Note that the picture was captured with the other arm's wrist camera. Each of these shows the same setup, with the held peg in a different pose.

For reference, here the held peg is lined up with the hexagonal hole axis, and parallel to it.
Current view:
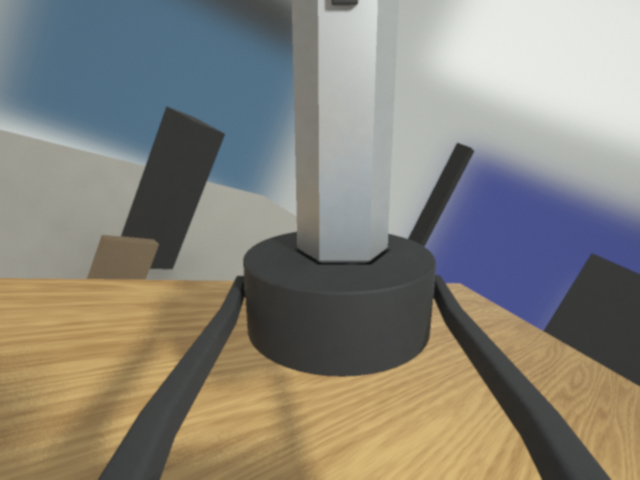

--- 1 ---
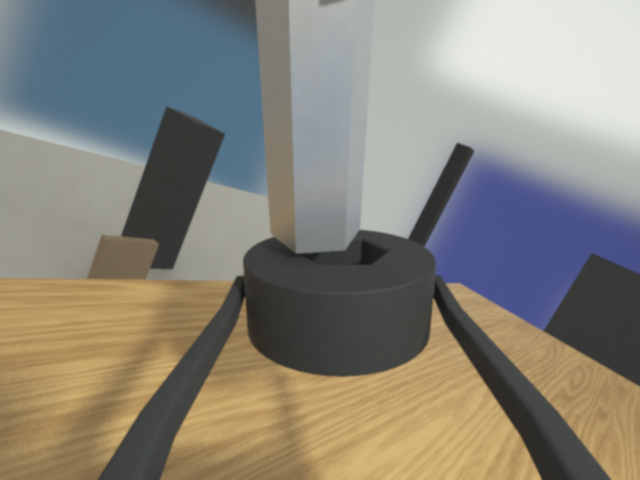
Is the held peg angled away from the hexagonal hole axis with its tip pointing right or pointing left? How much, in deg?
Left, 1 deg
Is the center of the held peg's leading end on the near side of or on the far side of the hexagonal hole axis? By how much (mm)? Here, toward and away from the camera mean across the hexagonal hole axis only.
Far side, 2 mm
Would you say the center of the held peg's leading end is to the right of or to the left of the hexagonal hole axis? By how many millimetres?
Left, 12 mm
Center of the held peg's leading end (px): x=315, y=233
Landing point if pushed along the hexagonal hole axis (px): x=315, y=248
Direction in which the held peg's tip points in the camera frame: [-0.01, 0.86, 0.51]
